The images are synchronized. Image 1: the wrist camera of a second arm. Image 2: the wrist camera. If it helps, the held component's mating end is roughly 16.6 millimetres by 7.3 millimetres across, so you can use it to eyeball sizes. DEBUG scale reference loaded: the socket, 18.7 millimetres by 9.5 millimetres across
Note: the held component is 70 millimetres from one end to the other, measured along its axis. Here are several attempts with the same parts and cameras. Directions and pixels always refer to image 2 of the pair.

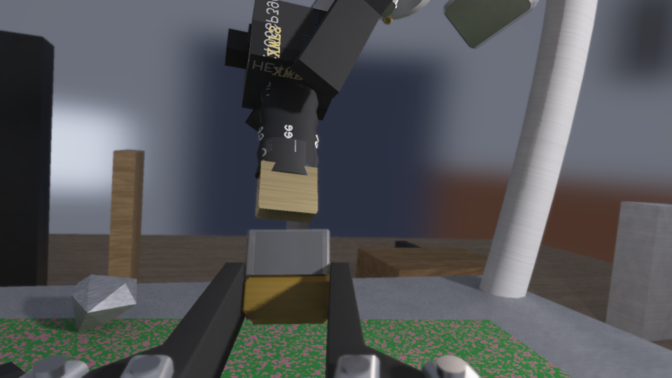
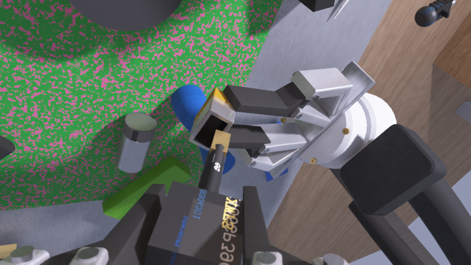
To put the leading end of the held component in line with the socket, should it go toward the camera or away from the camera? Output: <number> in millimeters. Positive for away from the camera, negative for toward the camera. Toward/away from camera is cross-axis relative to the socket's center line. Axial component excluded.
-3.0
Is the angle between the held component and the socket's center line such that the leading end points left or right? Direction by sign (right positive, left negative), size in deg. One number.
3
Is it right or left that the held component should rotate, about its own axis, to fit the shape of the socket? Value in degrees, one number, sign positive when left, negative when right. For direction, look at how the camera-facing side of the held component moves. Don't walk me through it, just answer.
-16
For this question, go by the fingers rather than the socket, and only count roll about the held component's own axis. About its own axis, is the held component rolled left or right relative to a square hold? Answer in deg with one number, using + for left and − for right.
-16
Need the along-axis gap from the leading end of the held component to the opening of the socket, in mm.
4.2

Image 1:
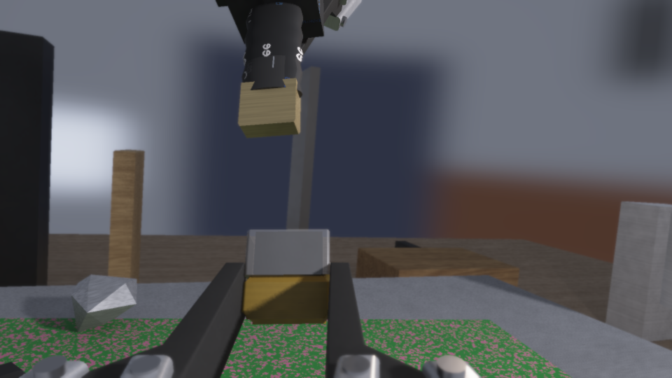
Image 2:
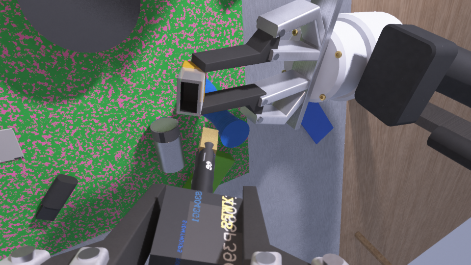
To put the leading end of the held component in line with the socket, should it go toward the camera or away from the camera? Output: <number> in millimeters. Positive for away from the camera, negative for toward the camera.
-4.2
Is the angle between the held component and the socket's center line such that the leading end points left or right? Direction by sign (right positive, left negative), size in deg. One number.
-1
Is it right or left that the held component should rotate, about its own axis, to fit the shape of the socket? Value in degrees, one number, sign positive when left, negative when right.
7
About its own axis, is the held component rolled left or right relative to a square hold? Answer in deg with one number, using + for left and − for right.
-15
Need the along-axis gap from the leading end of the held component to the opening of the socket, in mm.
28.0

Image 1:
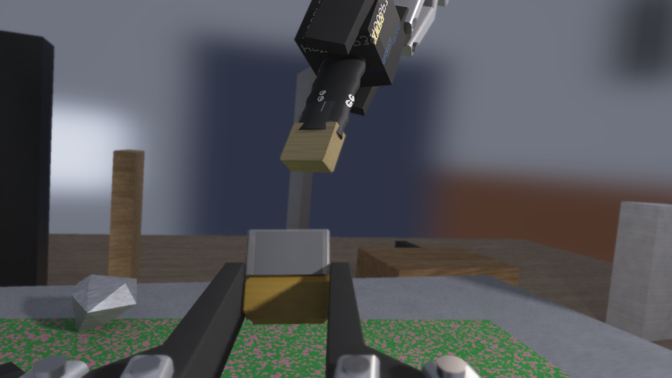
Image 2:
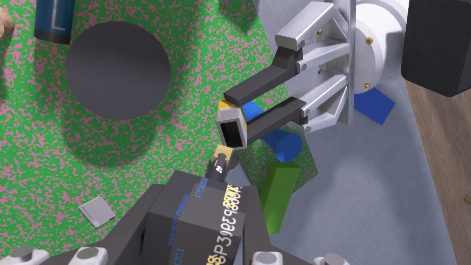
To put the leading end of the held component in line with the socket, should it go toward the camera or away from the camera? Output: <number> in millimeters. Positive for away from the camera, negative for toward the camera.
2.8
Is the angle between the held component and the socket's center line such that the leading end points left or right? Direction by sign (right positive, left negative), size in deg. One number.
6
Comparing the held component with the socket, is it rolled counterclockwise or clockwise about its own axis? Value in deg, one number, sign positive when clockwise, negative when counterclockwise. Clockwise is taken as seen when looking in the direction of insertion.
25
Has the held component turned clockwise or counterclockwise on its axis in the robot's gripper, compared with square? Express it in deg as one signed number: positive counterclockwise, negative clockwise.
-13
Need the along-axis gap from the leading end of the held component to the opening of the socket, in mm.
24.9

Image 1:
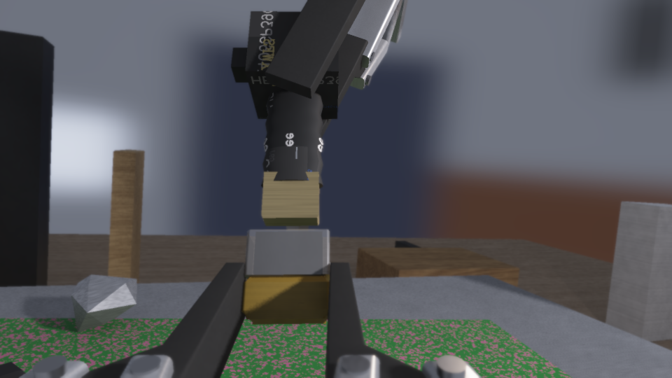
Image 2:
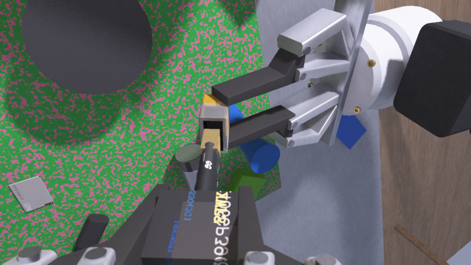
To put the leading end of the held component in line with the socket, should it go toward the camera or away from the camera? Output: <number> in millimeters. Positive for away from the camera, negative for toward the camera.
0.0
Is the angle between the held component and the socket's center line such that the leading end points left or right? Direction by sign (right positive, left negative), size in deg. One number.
0
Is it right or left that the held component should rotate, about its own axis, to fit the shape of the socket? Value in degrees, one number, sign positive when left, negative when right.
0
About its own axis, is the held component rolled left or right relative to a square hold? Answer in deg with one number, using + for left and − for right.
0
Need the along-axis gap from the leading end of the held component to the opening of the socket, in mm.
4.6
